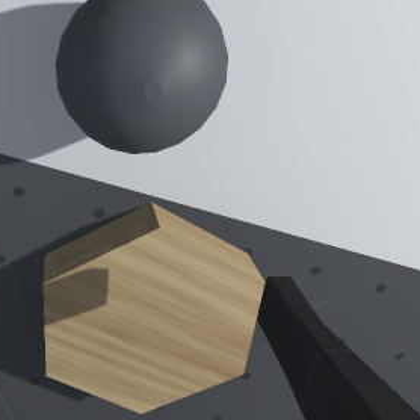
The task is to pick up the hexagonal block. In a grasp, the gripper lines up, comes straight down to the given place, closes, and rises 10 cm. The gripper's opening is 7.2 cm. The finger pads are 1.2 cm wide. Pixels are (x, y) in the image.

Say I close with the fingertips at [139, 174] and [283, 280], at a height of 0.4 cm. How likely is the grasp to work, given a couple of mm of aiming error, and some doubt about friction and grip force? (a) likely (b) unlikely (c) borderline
c
